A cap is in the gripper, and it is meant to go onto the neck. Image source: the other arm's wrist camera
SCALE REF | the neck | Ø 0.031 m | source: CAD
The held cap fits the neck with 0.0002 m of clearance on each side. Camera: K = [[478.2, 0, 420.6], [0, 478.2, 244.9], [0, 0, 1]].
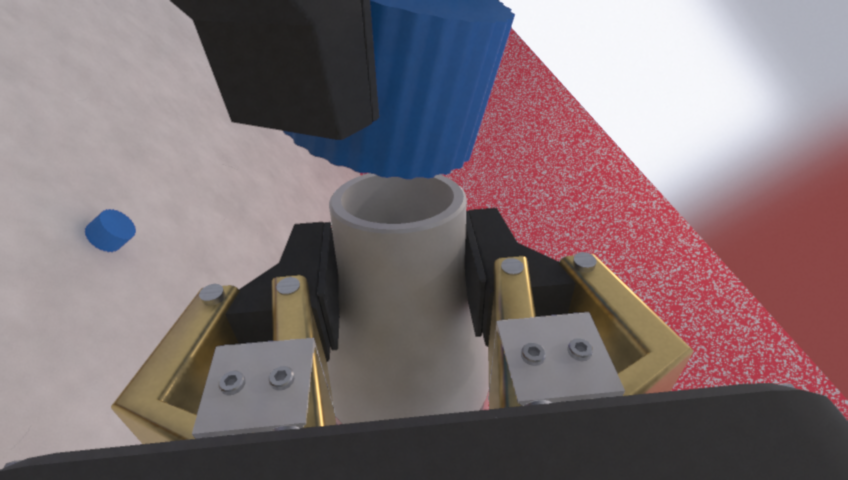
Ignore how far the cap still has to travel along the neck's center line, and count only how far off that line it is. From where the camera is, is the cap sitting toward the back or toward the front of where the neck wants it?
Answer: front

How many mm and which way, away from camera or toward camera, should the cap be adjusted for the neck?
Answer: 12.7 mm away from the camera.

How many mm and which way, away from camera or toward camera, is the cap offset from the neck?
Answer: 12.7 mm toward the camera.

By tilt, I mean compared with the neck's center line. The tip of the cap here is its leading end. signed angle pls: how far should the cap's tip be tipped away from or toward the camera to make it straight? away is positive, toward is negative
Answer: -6°

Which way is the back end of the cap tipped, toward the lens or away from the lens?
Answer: Toward the lens

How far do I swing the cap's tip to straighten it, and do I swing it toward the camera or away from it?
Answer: 6°, toward the camera

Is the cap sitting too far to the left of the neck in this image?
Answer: Yes

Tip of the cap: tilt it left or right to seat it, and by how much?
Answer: Right by 13°

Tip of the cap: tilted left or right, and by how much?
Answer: Left by 13°

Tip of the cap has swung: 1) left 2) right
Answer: 1
